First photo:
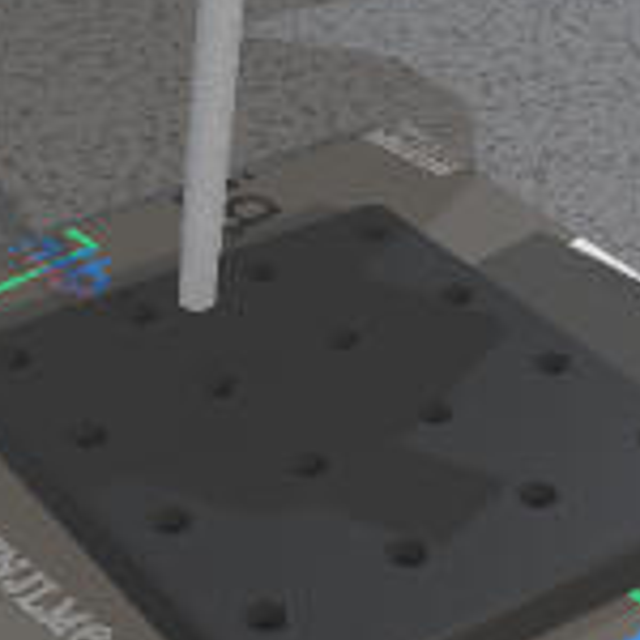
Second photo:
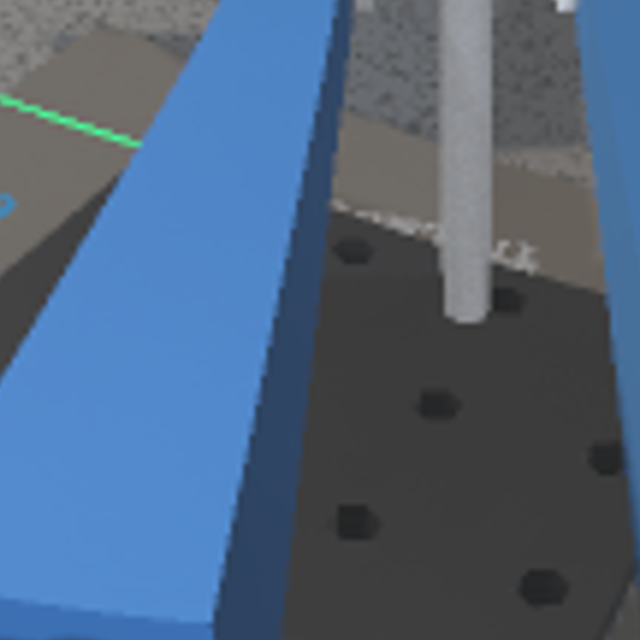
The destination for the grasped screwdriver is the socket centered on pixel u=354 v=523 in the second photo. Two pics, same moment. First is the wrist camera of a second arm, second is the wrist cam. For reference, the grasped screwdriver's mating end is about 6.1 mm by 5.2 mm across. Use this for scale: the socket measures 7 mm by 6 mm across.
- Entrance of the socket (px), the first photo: [341, 337]
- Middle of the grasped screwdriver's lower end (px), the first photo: [196, 301]
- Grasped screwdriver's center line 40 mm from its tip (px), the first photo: [215, 70]
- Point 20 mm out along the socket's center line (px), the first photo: [351, 233]
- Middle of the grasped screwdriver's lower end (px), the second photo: [466, 311]
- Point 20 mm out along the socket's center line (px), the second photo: [362, 431]
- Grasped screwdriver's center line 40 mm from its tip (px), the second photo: [466, 77]
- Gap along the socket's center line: 16.7 mm
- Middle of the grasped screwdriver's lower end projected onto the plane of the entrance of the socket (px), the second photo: [456, 389]
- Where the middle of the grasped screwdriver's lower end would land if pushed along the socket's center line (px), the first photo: [194, 388]
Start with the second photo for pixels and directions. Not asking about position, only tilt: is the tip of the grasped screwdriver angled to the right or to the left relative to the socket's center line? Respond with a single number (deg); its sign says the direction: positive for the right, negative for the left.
5
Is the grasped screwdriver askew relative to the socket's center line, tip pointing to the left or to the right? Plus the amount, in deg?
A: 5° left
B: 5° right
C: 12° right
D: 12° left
B
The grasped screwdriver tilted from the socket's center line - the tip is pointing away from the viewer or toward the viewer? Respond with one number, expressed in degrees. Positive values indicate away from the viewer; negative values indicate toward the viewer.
-2
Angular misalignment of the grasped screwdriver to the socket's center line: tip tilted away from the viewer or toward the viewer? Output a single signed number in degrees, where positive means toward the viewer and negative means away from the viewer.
2
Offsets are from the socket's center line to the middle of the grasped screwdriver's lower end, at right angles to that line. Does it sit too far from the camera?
Yes.
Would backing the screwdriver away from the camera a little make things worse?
Yes
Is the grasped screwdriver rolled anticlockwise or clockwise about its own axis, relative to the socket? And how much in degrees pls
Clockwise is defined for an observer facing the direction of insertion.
Hard to tell from this view: probably between 24° clockwise and 15° anticlockwise. I'd look again from closer, or from another side.
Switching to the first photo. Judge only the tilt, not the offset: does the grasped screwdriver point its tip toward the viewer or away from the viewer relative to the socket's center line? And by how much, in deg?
Away, 5°
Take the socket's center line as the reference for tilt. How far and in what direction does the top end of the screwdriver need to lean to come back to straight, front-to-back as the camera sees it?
5° away from the camera
